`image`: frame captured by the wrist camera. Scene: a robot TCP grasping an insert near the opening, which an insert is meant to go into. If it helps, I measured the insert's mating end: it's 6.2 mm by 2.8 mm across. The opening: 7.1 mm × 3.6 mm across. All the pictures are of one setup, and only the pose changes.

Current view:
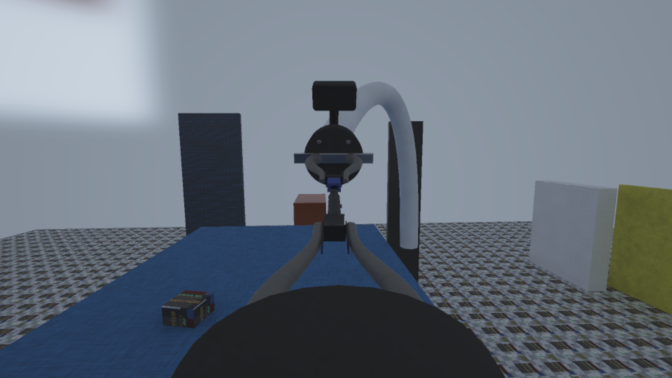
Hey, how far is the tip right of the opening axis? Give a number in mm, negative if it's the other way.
0
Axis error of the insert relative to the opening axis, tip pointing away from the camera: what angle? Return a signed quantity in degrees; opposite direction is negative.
0
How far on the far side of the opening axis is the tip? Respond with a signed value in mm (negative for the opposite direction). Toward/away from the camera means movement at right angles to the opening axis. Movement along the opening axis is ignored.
0
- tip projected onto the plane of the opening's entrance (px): [334, 187]
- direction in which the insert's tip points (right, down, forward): [-0.01, -0.29, 0.96]

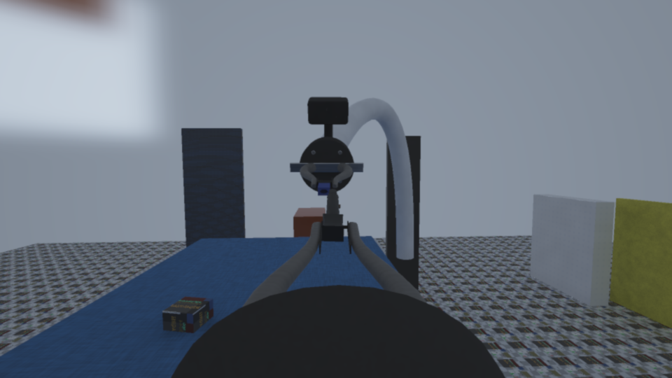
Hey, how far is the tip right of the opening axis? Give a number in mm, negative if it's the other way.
8
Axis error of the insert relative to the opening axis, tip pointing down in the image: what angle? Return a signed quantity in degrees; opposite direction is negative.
-3
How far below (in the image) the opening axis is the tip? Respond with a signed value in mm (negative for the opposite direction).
-9
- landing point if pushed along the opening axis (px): [332, 181]
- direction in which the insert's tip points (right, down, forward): [-0.01, -0.29, 0.96]

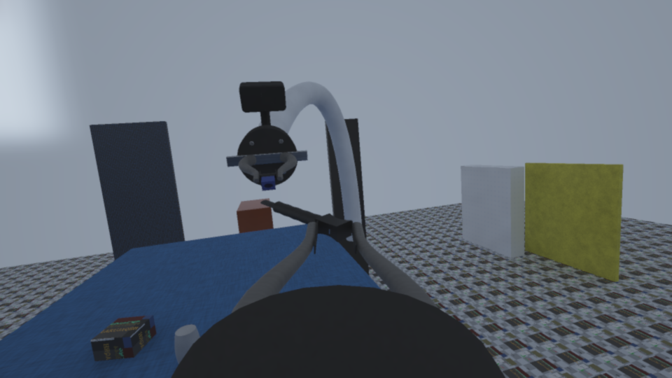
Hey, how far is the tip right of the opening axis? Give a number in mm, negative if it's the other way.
-3
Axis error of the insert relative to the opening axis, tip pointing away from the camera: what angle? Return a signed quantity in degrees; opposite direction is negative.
5
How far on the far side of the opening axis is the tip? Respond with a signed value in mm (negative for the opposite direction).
3
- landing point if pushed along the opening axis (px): [264, 188]
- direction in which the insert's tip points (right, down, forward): [-0.73, -0.18, 0.66]
